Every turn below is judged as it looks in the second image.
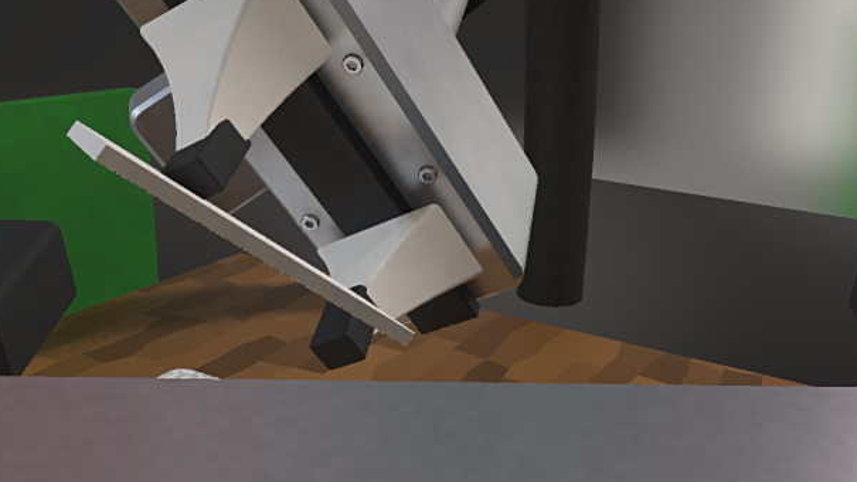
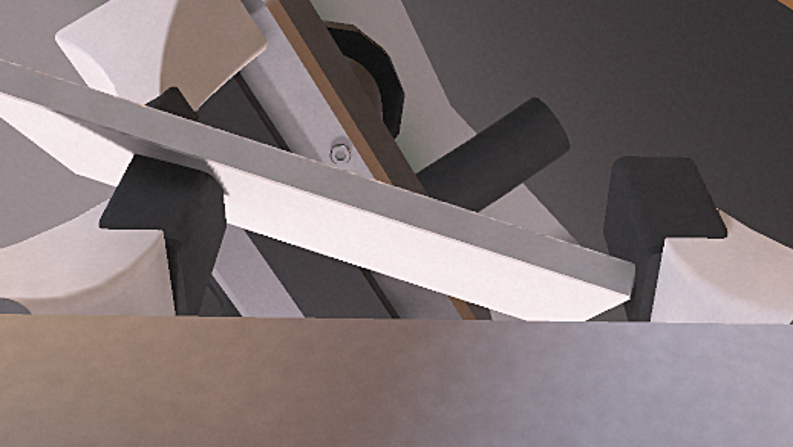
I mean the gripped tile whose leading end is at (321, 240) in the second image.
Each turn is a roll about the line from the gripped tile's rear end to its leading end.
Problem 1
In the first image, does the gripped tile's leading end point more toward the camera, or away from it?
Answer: Toward
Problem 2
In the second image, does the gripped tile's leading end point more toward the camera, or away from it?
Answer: Away
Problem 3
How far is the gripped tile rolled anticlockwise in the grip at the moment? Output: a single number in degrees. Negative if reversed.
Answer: -17
